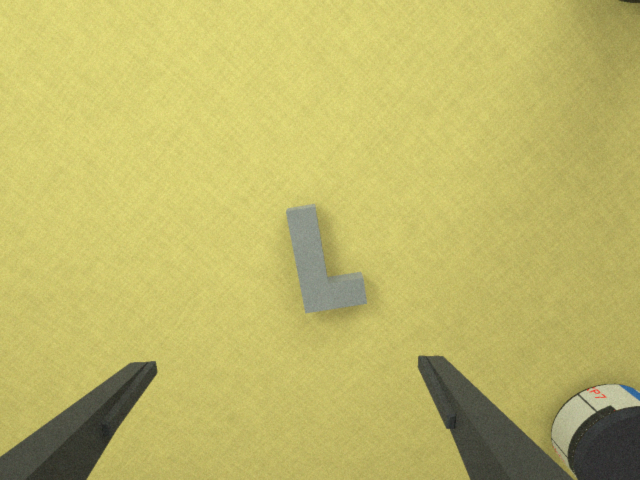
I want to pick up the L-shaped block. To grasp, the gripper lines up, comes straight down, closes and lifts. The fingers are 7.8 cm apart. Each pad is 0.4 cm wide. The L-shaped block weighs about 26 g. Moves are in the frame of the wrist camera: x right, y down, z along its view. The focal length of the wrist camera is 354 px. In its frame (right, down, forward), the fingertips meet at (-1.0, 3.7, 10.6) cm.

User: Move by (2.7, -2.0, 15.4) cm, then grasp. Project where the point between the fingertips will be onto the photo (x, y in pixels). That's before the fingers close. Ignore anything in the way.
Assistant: (343, 263)

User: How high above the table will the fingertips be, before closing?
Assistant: 0.4 cm

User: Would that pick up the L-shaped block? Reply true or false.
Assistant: true

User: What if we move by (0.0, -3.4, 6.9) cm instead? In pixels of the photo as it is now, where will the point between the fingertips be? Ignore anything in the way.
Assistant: (300, 247)

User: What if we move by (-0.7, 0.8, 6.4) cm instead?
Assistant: (285, 334)

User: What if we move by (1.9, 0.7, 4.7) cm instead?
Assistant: (341, 342)

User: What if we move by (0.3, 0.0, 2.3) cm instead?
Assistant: (302, 341)

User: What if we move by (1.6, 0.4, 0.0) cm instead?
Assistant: (340, 377)

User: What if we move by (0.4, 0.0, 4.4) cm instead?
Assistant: (307, 327)

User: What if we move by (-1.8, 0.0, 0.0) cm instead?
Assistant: (229, 363)
